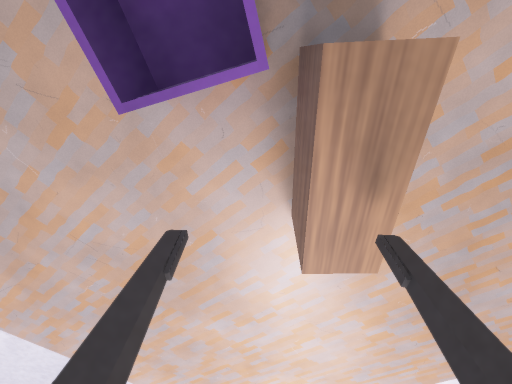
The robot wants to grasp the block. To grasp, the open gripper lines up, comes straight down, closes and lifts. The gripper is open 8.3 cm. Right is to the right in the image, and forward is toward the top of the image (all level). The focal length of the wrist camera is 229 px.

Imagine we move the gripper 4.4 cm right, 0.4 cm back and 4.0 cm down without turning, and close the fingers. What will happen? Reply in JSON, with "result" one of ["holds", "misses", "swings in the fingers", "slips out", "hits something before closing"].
{"result": "holds"}

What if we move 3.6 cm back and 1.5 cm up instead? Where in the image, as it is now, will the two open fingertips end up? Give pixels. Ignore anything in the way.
[191, 313] and [368, 318]
